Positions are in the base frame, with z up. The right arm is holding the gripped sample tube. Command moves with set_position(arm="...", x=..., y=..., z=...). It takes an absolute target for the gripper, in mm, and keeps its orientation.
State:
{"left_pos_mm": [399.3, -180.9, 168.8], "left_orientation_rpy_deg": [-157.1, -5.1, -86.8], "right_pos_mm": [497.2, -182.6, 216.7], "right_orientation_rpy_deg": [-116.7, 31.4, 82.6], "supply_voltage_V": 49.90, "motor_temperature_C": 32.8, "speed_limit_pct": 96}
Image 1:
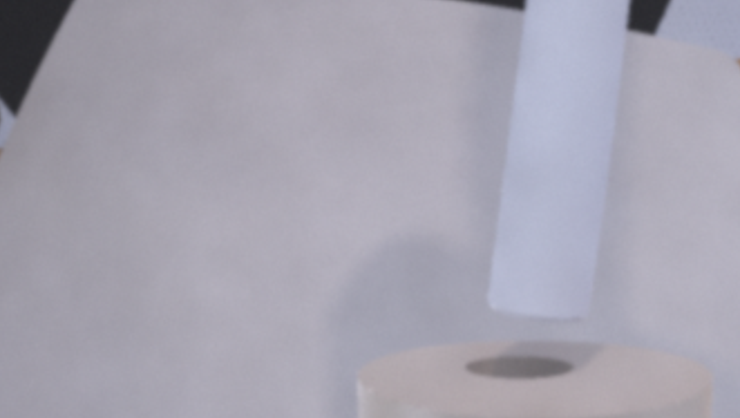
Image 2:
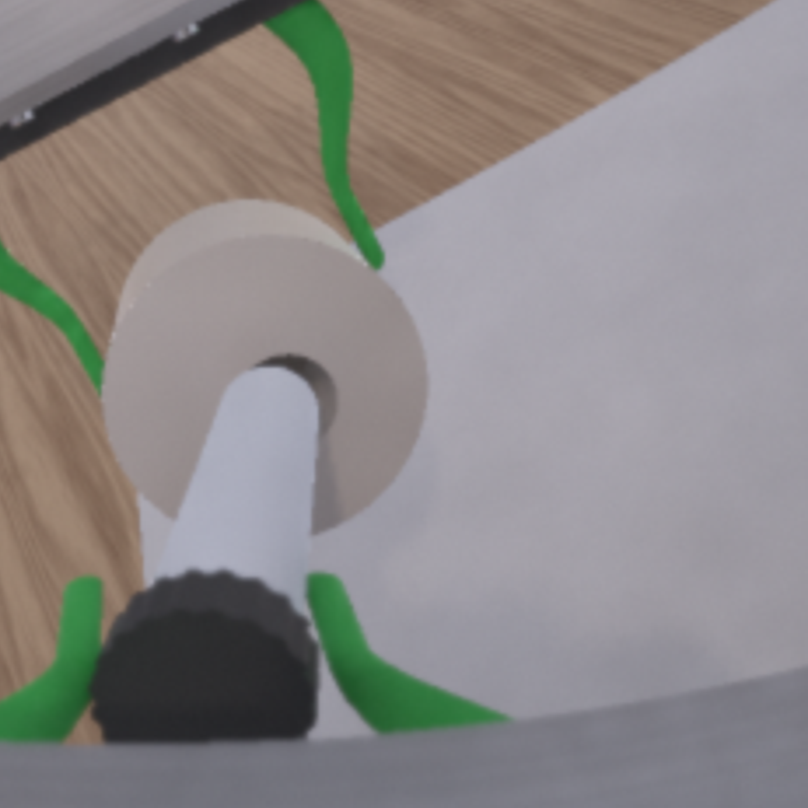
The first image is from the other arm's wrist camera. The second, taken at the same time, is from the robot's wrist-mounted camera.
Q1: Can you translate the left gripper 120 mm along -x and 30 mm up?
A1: set_position(arm="left", x=279.3, y=-180.9, z=198.8)
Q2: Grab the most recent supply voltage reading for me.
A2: 49.90 V
